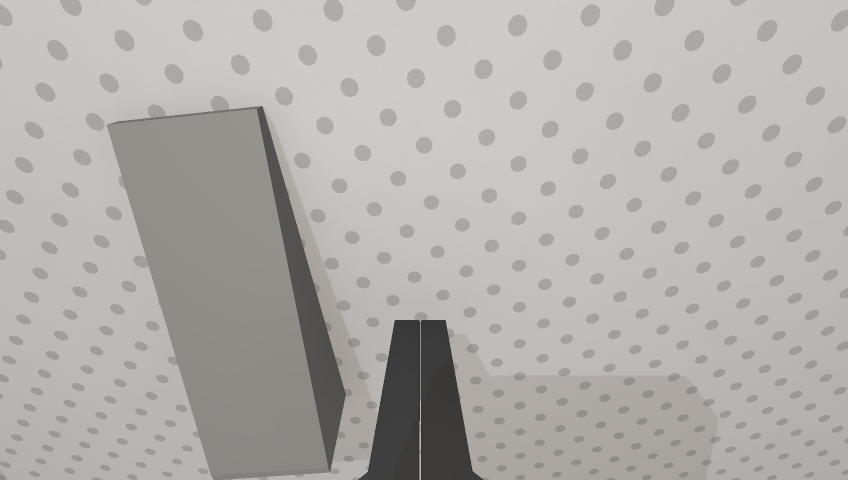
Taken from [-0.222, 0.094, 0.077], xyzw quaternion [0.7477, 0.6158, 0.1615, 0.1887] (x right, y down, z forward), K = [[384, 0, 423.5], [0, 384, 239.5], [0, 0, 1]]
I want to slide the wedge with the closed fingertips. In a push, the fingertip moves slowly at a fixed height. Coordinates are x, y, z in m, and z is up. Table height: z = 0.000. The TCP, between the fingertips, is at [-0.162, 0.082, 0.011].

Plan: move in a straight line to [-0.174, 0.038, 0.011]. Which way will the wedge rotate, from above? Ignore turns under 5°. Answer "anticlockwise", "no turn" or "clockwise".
anticlockwise
